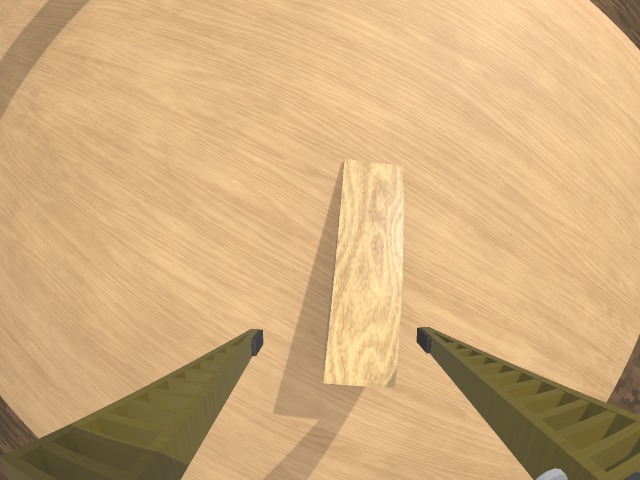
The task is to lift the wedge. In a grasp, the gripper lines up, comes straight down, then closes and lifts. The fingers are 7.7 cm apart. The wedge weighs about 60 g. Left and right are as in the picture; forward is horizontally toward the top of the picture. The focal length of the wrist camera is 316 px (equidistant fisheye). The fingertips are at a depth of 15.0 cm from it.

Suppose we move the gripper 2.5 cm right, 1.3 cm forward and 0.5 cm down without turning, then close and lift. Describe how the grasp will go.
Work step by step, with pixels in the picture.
Open fingertips: [313, 309] and [459, 305]
Their height above the table: 3.0 cm
Way in: clear.
The fingers overlap it by 0.4 cm from their tips.
Width at the pads: 3.4 cm
Once gripped, the pads press on it head-on.
Weight: about 60 g
Center of mass: [363, 293], 0.5 cm horizontally from the middle of where it's gripped
The pads can hold that.
Answer: It's held firmly, and lifts cleanly.

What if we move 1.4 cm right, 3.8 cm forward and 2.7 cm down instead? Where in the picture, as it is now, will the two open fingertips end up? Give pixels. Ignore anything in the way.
[295, 258] and [429, 257]

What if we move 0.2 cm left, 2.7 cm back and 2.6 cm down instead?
[269, 365] and [397, 364]

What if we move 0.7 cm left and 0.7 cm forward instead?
[249, 322] and [404, 321]

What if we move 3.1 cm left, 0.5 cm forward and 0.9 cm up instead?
[198, 328] and [357, 332]
